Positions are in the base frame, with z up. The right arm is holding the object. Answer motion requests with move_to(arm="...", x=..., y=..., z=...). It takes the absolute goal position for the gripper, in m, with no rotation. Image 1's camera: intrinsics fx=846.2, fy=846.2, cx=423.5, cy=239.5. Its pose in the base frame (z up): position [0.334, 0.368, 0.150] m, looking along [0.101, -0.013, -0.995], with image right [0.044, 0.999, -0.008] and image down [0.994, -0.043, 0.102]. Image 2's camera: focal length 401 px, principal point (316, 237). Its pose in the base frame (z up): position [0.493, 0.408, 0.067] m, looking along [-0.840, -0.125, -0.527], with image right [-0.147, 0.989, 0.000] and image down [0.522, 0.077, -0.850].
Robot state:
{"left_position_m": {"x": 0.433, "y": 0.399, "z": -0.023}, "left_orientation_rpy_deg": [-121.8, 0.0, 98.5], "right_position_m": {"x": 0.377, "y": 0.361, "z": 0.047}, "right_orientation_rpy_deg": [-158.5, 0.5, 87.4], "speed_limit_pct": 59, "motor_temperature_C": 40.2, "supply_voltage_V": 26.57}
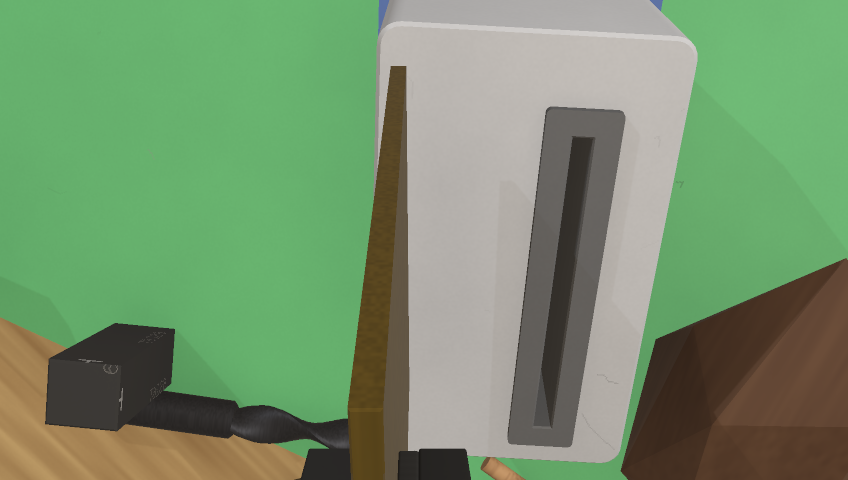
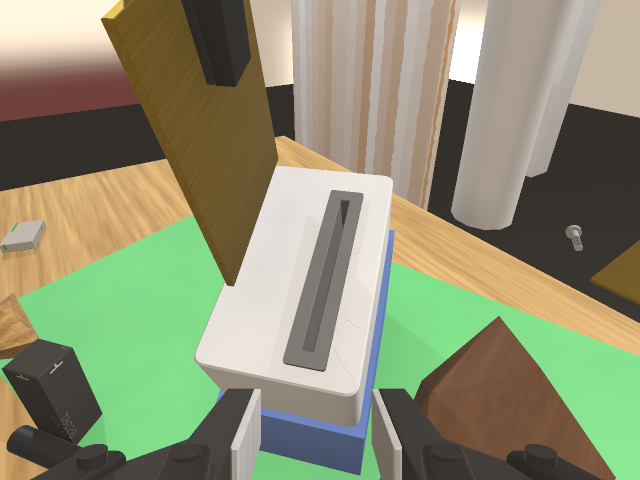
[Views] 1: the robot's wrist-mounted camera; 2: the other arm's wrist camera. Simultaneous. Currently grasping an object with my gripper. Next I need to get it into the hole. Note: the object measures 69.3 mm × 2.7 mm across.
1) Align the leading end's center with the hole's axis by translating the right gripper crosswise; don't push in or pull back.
move_to(arm="right", x=0.394, y=0.393, z=0.041)
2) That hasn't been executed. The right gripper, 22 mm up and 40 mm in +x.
move_to(arm="right", x=0.417, y=0.361, z=0.069)
